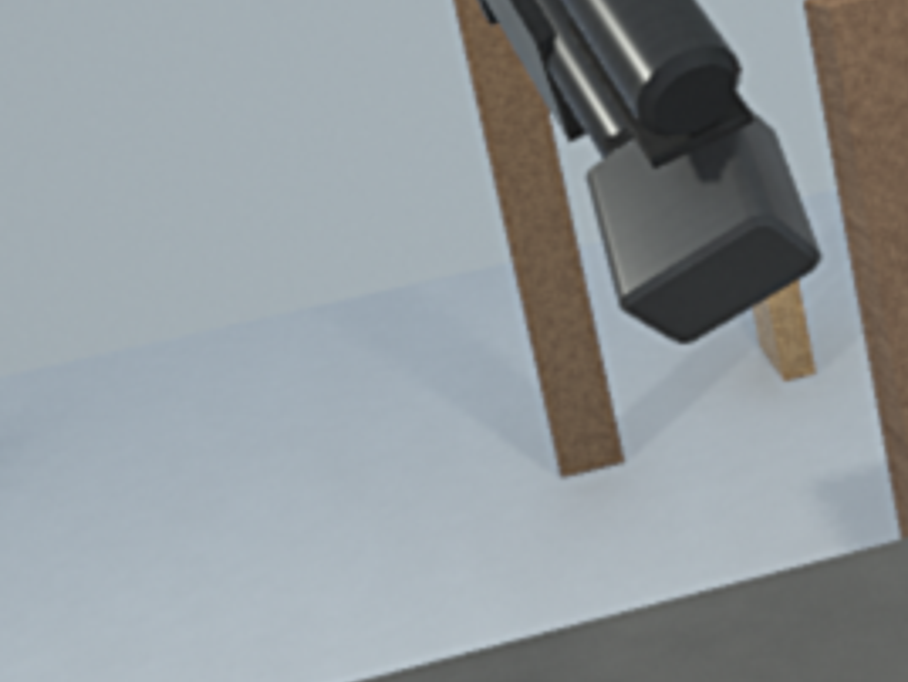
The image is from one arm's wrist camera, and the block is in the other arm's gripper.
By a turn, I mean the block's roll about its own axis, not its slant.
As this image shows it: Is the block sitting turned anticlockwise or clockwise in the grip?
anticlockwise
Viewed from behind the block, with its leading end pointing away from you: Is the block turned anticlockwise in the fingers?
no
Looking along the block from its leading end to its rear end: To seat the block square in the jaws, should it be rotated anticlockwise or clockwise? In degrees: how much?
clockwise, 26 degrees
